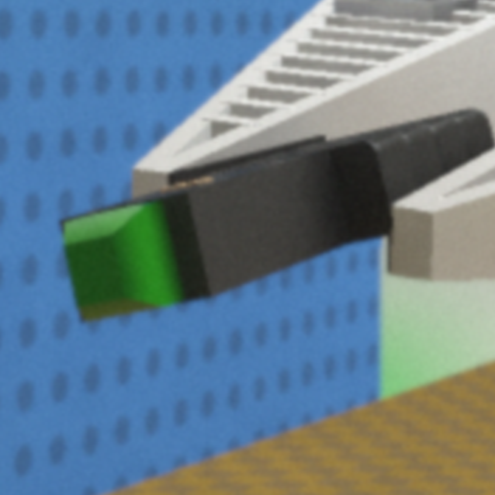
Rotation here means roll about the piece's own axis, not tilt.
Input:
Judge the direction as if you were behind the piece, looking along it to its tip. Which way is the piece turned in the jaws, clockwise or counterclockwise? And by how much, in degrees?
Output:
16.6° clockwise
